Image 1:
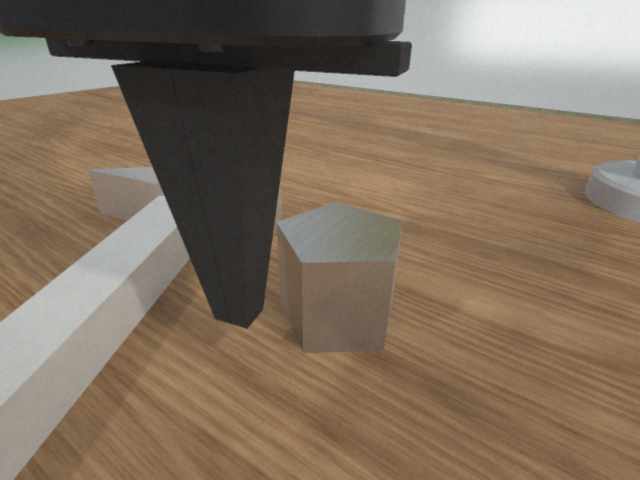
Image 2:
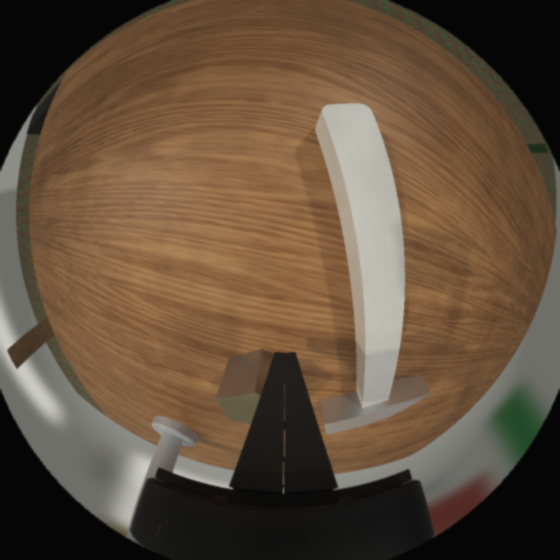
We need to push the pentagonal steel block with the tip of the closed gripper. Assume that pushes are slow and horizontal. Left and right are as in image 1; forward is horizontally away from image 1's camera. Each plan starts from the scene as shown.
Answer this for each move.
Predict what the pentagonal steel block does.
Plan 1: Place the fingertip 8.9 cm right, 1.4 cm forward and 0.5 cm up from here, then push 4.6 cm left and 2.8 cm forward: It slides, and turns counterclockwise by about 25° (seen from above).
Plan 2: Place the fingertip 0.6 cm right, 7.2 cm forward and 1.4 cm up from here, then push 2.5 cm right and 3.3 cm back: It slides along with almost no turn.
